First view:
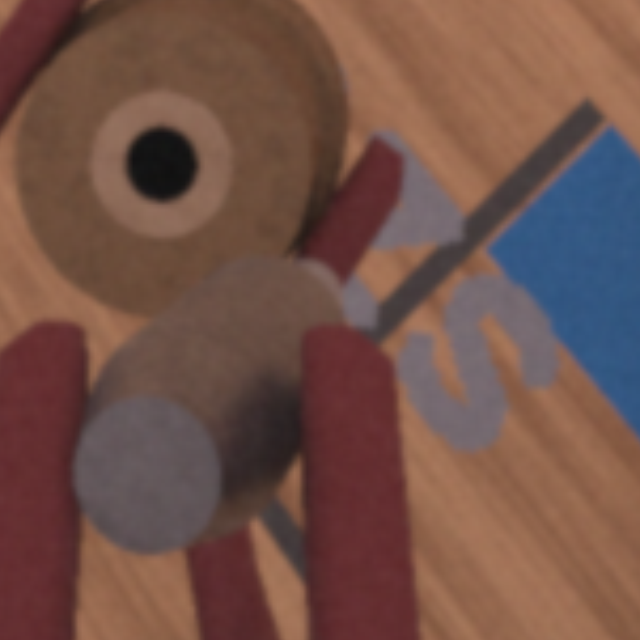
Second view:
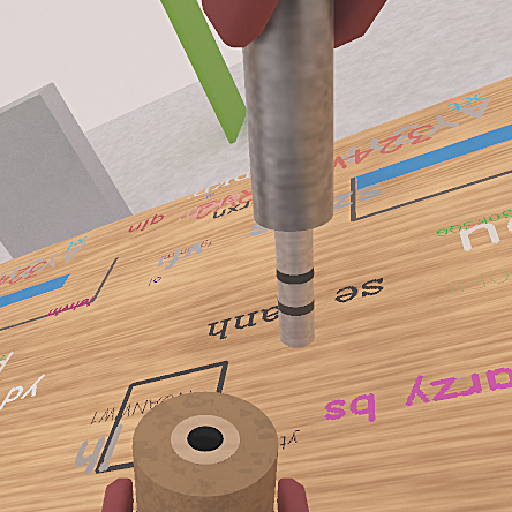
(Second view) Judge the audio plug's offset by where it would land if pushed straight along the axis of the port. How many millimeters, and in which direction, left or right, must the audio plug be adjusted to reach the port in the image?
9.1 mm, left
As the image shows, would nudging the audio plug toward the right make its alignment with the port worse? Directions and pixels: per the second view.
Yes
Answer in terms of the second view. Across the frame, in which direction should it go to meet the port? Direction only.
left
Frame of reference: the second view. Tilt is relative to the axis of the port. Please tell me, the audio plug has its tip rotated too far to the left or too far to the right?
Too far to the right.
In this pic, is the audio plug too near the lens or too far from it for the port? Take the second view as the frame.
Too far
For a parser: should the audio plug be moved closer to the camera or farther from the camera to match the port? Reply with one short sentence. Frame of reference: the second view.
It should be moved closer to the camera.
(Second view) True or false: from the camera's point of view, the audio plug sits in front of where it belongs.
False
